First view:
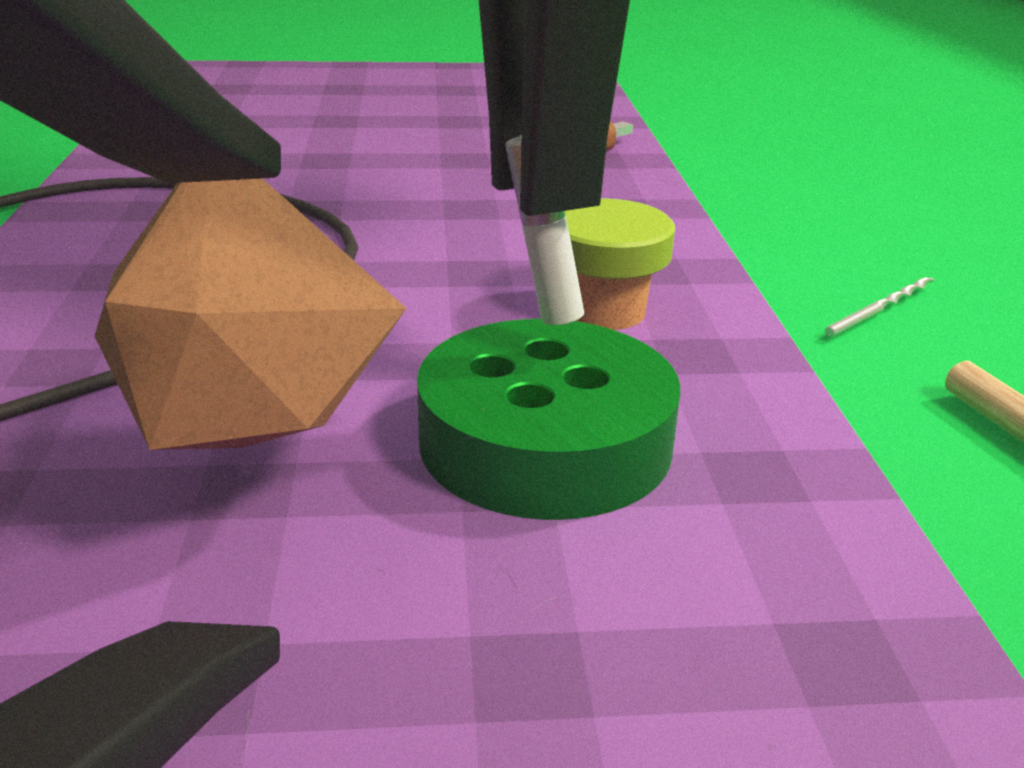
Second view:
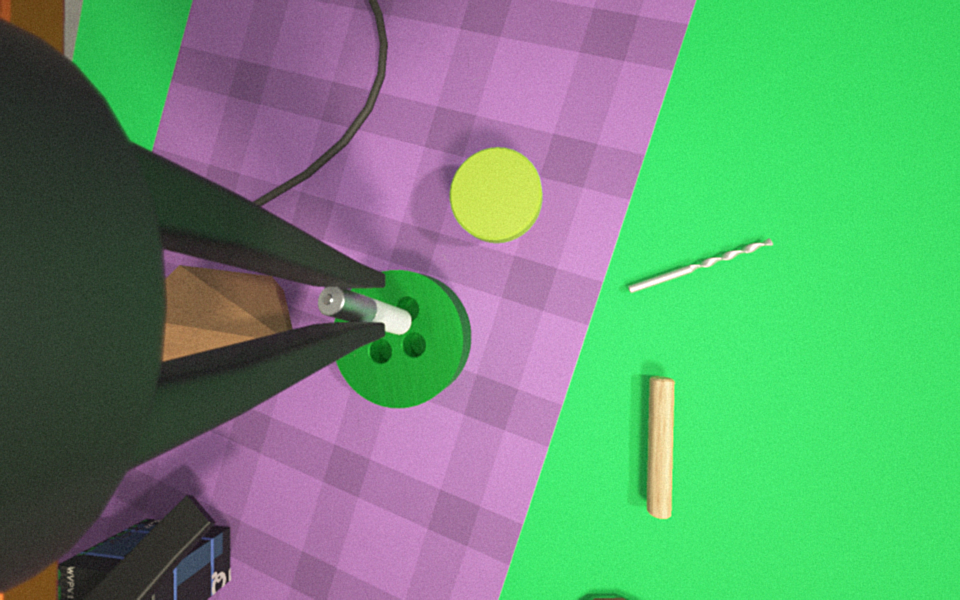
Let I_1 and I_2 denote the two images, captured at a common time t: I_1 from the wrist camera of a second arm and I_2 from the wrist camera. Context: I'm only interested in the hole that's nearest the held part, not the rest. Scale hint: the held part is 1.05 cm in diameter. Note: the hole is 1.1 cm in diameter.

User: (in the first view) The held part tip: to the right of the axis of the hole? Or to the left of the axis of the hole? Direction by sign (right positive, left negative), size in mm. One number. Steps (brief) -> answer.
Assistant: Tip at (563, 317), hole at (546, 348)
Gap along the axis ≈ 11.0 mm
Pushed straight in, it lands at (560, 357)
Its miss has a component of 14.7 px right
Scale that way ≈ 3.99 px/mm
Offset = 14.7 / 3.99 = 3.7 mm
So: +3.7

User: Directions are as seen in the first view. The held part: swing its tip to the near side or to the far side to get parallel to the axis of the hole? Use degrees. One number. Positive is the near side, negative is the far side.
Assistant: -7

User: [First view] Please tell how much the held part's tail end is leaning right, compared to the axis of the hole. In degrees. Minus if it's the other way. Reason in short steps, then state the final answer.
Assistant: Tip at (563, 317)
20 mm back along its center line: (547, 239)
If it were straight, that would be at (567, 241)
The difference has a component of 19.9 px left
At about 4.27 px/mm, that's 19.9 / 4.27 = 4.7 mm
Its tail end leans asin(4.7 / 20) = 14° that way, so its tip points right
So: -14

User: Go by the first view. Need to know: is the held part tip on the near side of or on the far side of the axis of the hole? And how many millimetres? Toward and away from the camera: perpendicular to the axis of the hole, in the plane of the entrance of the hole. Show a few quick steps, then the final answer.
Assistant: The first view: tip at (563, 317), hole at (546, 348)
The second view: tip at (400, 322), hole at (406, 309)
Let g be the gap along the axis, d the offset away from the first view's camera, and s the offset to the right in the first view
s ≈ 3.7 mm
In the first view it looks 7.7 mm out along the axis: 0.88 g + 0.47 d = 7.7
In the second view it looks 5.3 mm across the axis (down is positive): -0.89 d + 0.46 s = 5.3
Solving: g = 10.9 mm, d = -4.0 mm
So: 4.0 mm to the near side
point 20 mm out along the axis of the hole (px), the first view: (550, 276)
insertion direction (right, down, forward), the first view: [-0.03, 0.86, 0.51]
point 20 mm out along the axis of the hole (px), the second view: (388, 309)
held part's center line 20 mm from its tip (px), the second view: (373, 313)
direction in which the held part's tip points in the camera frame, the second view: [0.34, 0.21, 0.91]
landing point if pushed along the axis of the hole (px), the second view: (409, 321)

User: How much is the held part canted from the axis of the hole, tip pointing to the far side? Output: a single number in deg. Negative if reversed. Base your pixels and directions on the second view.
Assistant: -9

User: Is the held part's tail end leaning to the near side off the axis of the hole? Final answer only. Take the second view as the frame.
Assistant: no

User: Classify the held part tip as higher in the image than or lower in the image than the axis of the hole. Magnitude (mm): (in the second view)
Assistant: 5.4 mm lower

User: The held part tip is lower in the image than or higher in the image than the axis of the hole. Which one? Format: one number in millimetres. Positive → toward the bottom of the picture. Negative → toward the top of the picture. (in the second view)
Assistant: +5.4
